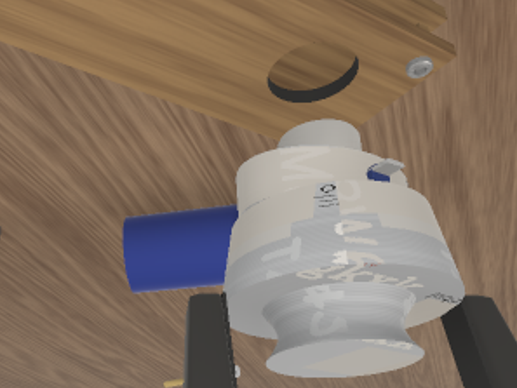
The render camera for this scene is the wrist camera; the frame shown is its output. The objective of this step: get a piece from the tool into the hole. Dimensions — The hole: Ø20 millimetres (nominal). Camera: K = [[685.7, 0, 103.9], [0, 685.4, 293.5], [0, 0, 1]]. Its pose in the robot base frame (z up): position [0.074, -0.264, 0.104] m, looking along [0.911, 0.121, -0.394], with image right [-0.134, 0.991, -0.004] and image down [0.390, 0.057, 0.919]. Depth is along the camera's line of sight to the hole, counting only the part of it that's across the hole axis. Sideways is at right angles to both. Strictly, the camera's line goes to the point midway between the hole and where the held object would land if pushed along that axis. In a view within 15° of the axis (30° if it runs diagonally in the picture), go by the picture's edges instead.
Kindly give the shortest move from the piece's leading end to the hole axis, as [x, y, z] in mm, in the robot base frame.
[-2.9, -0.5, 0.0]
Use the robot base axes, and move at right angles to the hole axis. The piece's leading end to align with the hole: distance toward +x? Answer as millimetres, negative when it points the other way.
-3
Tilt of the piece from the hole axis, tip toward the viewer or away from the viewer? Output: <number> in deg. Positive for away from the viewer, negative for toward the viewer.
-3
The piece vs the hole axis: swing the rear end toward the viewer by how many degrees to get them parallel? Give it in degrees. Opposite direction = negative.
3
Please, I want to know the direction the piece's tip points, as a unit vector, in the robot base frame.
[-0.05, 0.00, -1.00]
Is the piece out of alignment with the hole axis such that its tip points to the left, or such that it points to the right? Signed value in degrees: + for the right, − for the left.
1
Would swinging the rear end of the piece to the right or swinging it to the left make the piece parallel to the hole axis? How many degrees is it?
right, 1°
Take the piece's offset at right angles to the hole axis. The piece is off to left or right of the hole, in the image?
Left
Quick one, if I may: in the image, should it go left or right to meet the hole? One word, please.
right
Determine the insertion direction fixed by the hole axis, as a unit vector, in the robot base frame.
[0.00, 0.00, -1.00]
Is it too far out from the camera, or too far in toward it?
Too far out from the camera, 3 mm.
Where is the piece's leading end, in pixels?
[317, 141]
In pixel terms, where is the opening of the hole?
[312, 74]
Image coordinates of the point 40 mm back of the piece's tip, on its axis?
[337, 312]
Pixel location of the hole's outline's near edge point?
[308, 44]
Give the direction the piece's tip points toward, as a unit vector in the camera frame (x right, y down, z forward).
[0.01, -0.94, 0.35]
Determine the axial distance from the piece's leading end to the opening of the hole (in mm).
16 mm
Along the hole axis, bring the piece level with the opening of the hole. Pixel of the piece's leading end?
[309, 83]
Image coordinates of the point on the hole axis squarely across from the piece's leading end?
[320, 133]
